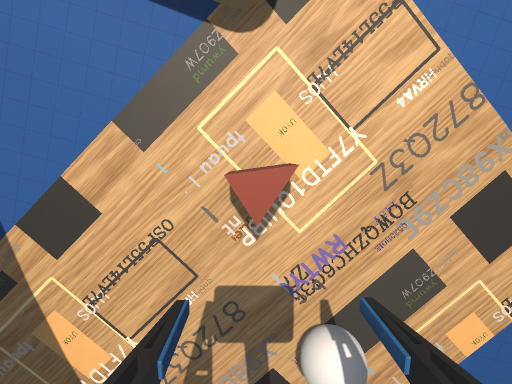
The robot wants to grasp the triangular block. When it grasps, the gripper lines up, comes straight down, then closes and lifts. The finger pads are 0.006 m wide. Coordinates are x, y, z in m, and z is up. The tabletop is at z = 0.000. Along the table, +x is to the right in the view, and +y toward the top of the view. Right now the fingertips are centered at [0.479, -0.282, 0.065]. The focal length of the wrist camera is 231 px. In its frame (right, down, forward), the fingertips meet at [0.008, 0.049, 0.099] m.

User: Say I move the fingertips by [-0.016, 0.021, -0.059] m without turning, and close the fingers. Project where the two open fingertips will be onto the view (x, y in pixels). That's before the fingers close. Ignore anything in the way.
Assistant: [187, 220] and [297, 219]

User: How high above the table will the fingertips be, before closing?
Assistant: 0.005 m

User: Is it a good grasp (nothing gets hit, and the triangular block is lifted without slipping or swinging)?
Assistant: No

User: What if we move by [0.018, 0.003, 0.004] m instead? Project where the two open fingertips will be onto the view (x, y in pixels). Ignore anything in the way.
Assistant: [230, 304] and [407, 302]
